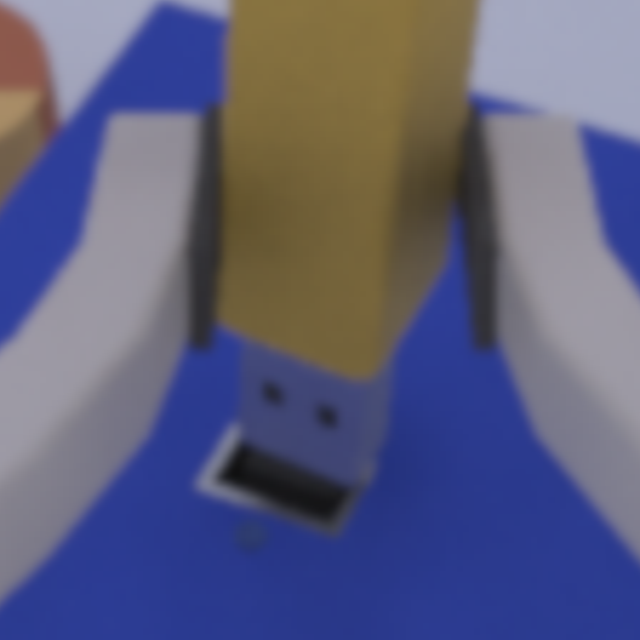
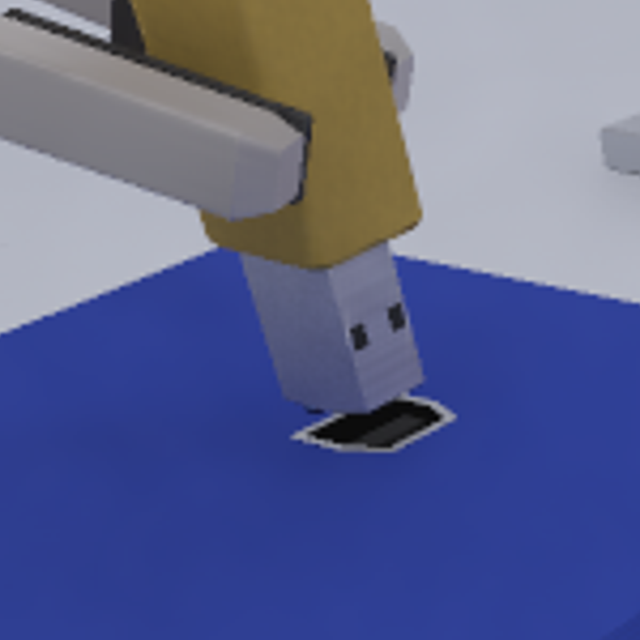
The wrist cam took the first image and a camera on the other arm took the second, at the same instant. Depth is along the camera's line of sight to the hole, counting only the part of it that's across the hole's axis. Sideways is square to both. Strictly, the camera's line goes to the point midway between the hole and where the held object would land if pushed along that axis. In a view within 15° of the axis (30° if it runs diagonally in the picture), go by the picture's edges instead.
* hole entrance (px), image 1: (296, 460)
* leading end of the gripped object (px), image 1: (321, 424)
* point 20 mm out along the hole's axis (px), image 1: (293, 237)
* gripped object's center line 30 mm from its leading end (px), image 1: (352, 65)
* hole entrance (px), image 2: (381, 424)
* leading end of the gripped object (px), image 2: (362, 389)
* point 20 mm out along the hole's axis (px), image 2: (316, 159)
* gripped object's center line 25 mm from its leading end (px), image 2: (264, 46)
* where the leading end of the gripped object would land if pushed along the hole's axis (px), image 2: (372, 433)
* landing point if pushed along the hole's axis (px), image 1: (321, 460)
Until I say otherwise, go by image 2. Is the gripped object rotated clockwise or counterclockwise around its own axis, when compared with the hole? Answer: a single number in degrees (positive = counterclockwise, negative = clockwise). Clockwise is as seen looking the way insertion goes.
-2
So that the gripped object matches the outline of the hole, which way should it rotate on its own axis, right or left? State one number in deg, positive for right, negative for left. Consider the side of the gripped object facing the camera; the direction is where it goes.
2
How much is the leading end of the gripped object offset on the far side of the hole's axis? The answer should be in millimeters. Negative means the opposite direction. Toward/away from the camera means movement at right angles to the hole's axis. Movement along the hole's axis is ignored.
-1
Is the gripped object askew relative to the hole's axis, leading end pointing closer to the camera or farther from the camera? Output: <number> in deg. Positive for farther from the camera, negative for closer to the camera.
3
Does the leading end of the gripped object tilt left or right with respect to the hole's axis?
right
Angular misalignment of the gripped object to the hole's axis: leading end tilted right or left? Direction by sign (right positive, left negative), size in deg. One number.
2
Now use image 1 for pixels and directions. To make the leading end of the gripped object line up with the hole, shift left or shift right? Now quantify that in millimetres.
left, 2 mm
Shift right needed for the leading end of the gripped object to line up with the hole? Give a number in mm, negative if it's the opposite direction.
-2
